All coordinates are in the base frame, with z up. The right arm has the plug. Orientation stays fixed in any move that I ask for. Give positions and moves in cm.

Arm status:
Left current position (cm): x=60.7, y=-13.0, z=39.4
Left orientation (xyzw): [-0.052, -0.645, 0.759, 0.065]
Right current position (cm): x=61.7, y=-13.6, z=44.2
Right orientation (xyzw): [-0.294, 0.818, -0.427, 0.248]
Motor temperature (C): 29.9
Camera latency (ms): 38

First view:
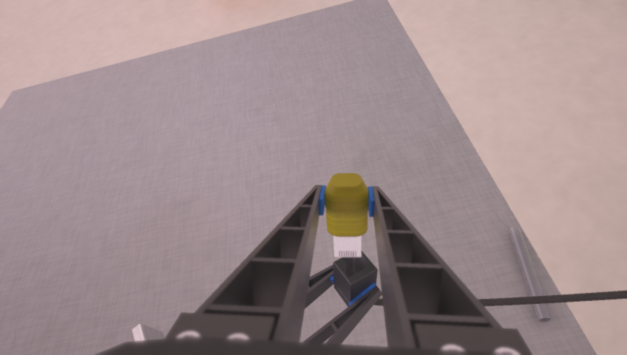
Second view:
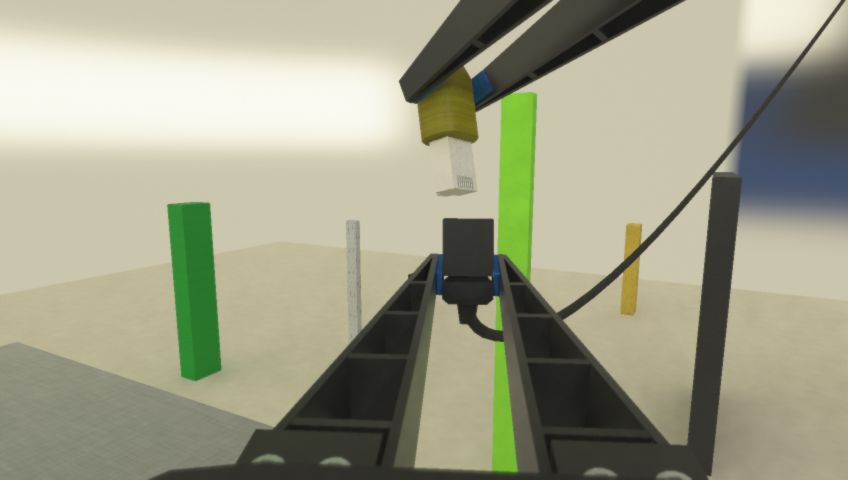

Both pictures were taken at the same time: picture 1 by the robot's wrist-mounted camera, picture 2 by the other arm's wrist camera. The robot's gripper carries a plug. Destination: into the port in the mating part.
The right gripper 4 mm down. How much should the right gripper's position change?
x=0.0, y=0.0, z=-0.4
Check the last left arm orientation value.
[-0.052, -0.645, 0.759, 0.065]
